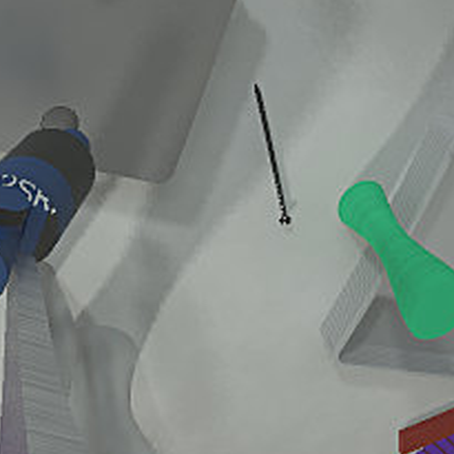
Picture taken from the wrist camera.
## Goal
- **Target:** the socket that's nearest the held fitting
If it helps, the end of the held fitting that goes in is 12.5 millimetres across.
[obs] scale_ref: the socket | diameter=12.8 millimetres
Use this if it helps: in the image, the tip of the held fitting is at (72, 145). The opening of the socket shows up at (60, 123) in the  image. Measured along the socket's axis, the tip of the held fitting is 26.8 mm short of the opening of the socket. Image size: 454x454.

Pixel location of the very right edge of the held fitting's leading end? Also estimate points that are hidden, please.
(89, 144)
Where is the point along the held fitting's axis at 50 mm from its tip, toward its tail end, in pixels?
(20, 209)
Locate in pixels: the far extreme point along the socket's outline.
(63, 139)
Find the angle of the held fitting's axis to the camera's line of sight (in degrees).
25°
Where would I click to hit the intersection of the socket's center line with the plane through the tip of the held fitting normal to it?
(65, 158)
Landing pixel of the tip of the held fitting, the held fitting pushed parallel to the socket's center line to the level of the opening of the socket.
(65, 112)
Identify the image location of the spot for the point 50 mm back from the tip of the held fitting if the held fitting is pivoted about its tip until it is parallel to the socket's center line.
(88, 231)
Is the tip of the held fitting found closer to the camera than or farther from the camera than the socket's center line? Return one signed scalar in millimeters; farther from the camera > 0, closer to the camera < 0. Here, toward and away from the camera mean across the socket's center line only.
-4.0
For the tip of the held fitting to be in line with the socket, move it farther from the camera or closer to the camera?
farther
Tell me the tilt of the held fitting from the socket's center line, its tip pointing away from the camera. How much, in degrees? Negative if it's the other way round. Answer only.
+10
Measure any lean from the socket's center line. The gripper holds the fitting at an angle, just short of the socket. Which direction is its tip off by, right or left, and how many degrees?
Right, 19 degrees
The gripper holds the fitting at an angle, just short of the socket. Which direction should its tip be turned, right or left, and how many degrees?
Left, 19 degrees
